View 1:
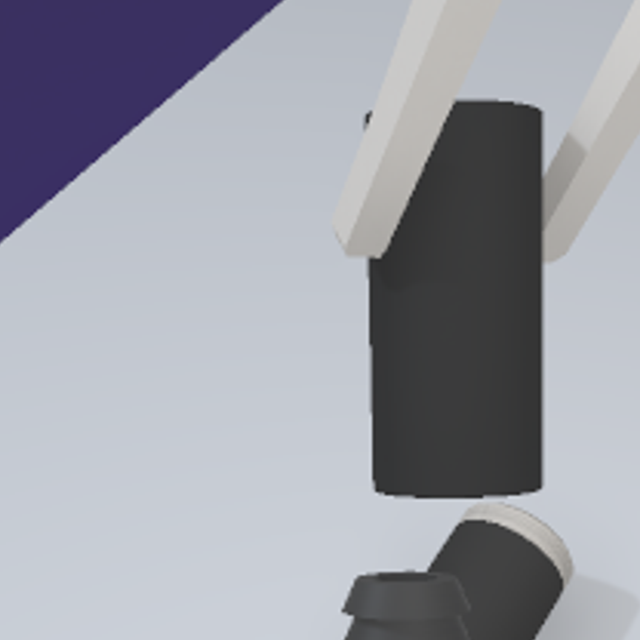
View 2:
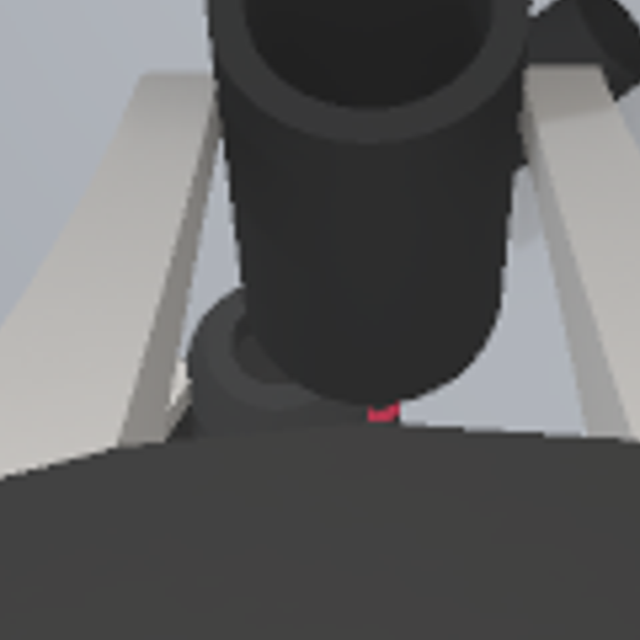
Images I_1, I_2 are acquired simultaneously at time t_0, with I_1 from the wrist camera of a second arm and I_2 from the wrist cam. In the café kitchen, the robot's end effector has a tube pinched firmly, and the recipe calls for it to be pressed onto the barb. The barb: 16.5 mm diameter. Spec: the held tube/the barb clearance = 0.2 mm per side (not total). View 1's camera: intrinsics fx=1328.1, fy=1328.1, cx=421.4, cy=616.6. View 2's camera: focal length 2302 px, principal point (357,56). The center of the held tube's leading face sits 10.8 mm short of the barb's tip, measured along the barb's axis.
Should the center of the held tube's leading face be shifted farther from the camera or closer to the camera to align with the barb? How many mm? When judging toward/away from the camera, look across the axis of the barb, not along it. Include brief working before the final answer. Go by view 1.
View 1: leading end at (458,489), barb at (405,577)
View 2: leading end at (372,285), barb at (277,342)
Let g be the gap along the axis, d the offset away from view 1's camera, and s the offset to the right in view 1
s ≈ 6.8 mm
In view 1 it looks 11.3 mm out along the axis: 0.99 g + 0.13 d = 11.3
In view 2 it looks 4.4 mm out along the axis: 0.42 g + 0.74 d - 0.53 s = 4.4
Solving: g = 10.8 mm, d = 4.7 mm
So: closer, 4.7 mm

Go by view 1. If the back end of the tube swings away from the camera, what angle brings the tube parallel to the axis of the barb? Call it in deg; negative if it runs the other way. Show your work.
If it were straight, the tube would be seen about 86° from end-on
It's seen about 84° from end-on
Its back end leans 86 - 84 = 2° closer to the camera, so its leading end points farther from the camera
So: 2
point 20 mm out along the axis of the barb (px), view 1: (404,418)
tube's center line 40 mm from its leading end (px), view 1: (454,165)
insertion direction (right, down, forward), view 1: [0.01, 0.99, 0.16]
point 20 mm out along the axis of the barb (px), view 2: (273,237)
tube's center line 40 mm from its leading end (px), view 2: (369,43)
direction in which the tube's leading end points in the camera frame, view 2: [0.01, 0.51, 0.86]
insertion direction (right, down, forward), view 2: [-0.01, 0.53, 0.85]
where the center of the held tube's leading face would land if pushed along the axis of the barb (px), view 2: (370,340)
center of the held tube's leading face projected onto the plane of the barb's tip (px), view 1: (458,572)

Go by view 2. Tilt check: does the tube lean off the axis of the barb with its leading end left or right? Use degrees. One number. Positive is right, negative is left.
1

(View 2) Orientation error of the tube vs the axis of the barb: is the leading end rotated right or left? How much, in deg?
right, 1°
